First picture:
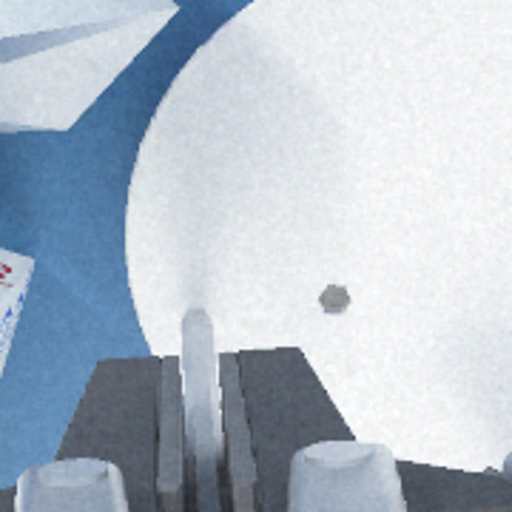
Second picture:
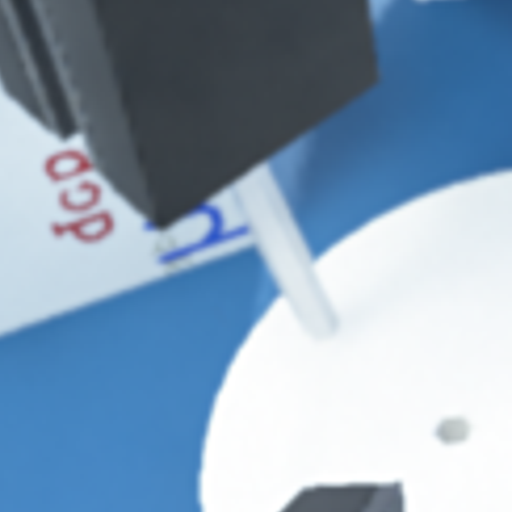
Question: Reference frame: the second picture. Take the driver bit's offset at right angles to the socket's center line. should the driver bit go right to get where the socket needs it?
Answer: yes

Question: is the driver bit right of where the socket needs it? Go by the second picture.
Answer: no

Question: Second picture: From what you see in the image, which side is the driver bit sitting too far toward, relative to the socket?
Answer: The left

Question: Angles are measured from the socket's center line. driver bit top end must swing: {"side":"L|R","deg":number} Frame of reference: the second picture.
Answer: {"side":"R","deg":4.6}

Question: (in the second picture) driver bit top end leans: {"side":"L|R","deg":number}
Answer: {"side":"L","deg":4.6}

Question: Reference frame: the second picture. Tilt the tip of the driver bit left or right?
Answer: Left

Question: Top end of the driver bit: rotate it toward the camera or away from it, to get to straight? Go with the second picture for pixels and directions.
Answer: Away

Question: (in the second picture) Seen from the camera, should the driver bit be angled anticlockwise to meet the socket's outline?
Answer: No

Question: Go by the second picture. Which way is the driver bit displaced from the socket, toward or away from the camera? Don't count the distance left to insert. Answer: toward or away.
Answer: away

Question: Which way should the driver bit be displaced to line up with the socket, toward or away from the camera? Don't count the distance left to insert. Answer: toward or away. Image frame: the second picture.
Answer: toward

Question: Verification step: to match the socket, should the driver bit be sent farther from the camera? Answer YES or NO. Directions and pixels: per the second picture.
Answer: NO
